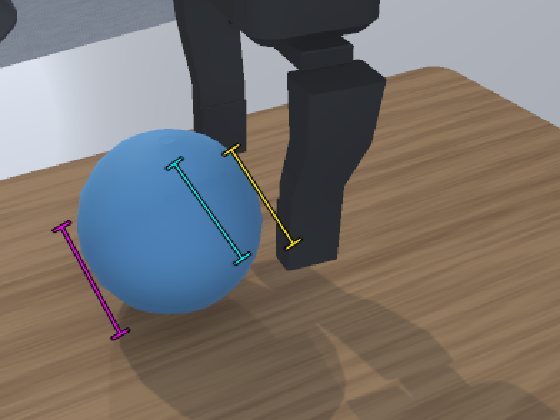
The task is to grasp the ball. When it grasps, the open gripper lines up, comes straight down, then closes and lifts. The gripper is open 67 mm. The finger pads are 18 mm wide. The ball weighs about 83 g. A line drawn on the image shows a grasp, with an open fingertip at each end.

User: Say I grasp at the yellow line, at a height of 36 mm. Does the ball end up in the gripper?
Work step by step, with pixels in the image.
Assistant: Open fingertips: (231, 149) and (293, 244)
Way in: clear.
The fingers overlap it by 16 mm from their tips.
They meet a corner or a slope.
That's too steep for friction to hold.
Answer: No
